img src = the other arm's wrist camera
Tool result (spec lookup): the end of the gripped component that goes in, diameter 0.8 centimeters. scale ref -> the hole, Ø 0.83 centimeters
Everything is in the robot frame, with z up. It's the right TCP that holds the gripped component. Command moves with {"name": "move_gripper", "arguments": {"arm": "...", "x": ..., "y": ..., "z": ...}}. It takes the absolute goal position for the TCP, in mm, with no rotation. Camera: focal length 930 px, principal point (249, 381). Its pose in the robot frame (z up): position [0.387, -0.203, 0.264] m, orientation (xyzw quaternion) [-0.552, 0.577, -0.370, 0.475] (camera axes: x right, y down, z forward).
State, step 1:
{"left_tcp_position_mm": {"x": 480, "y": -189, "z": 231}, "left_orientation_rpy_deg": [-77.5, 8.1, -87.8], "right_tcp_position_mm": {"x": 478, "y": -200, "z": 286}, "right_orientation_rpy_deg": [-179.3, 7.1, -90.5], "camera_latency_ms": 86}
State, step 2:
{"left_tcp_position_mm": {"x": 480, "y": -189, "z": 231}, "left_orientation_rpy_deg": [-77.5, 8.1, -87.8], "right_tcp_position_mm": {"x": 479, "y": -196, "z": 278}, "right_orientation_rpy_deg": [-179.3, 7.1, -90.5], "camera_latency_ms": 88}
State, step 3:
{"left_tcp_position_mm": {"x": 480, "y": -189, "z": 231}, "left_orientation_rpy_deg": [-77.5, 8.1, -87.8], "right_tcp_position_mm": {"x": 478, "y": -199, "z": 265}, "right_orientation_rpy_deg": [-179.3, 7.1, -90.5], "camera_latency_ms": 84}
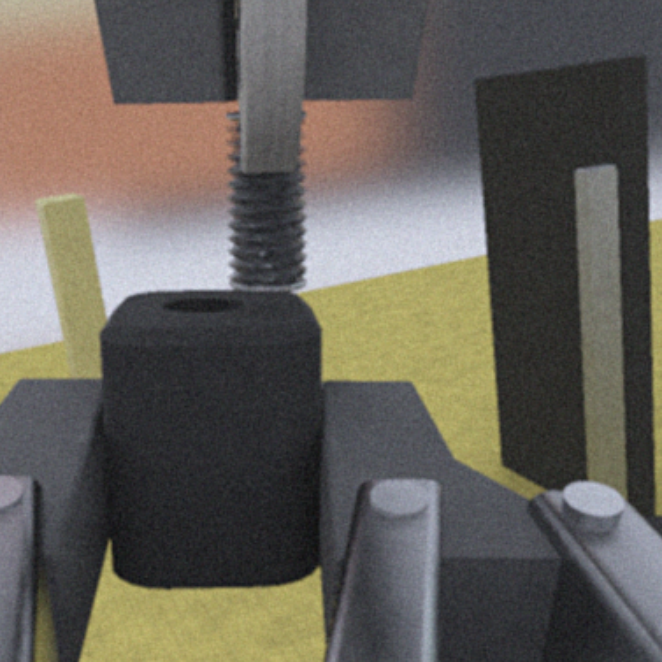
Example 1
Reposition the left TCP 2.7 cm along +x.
{"name": "move_gripper", "arguments": {"arm": "left", "x": 507, "y": -189, "z": 231}}

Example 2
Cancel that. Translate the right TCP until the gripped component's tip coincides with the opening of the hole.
{"name": "move_gripper", "arguments": {"arm": "right", "x": 480, "y": -192, "z": 263}}

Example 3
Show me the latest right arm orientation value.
[-179.3, 7.1, -90.5]
